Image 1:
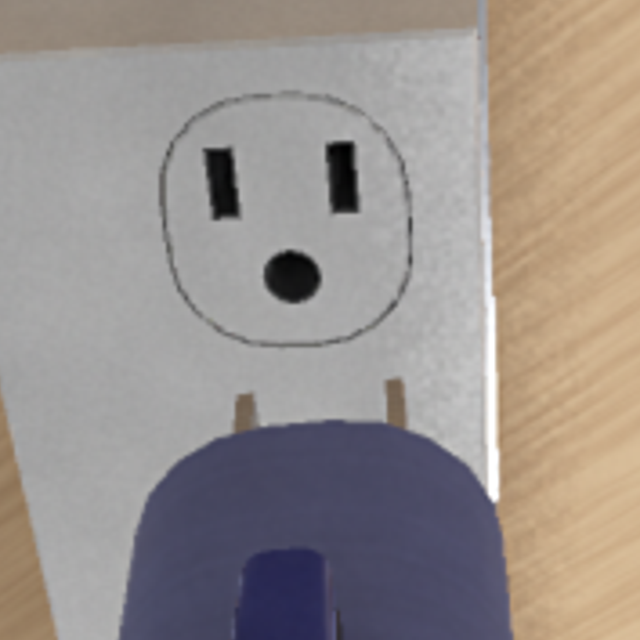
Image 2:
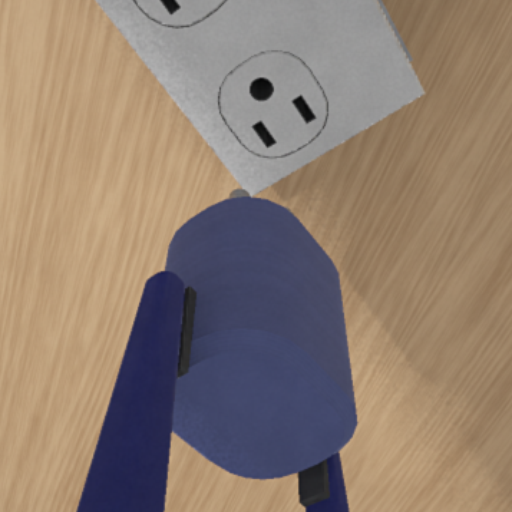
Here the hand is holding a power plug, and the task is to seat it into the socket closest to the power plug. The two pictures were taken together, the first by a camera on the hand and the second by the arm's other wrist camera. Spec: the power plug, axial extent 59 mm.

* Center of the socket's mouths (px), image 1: [287, 226]
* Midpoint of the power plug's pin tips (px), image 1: [332, 465]
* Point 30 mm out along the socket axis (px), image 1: [265, 370]
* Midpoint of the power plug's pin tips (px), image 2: [255, 215]
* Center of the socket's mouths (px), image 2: [273, 107]
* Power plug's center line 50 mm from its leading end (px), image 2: [253, 380]
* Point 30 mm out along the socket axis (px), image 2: [279, 162]
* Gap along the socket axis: 46.5 mm
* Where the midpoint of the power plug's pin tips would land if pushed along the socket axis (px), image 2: [250, 121]
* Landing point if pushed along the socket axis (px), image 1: [354, 225]
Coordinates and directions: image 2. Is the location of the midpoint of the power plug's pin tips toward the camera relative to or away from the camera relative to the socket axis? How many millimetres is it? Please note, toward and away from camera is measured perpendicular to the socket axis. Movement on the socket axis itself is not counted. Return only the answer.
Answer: Away, 3.3 mm
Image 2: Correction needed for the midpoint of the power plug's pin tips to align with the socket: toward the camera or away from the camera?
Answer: Toward
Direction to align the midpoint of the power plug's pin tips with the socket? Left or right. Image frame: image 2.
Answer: Right
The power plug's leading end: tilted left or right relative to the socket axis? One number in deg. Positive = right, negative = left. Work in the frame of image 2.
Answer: 2
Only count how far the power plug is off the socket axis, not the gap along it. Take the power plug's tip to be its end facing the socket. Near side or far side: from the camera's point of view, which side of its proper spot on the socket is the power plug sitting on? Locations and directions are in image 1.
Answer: Near side
